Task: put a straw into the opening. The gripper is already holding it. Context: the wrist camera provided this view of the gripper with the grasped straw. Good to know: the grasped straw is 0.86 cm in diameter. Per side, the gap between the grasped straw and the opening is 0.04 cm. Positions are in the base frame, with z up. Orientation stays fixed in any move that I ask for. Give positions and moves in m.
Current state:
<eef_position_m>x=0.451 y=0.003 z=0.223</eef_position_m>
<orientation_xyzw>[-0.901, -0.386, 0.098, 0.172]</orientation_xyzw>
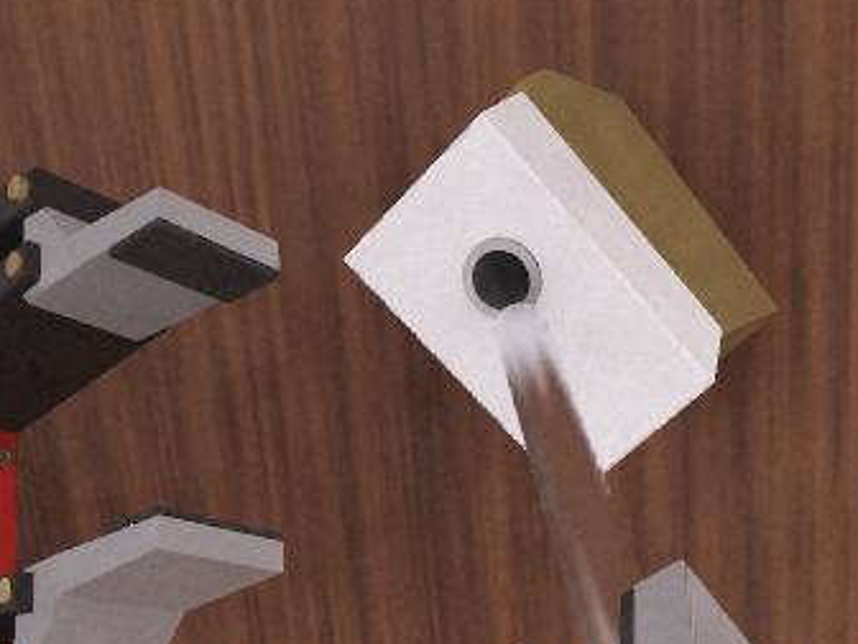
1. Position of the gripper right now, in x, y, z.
x=0.451 y=0.003 z=0.223
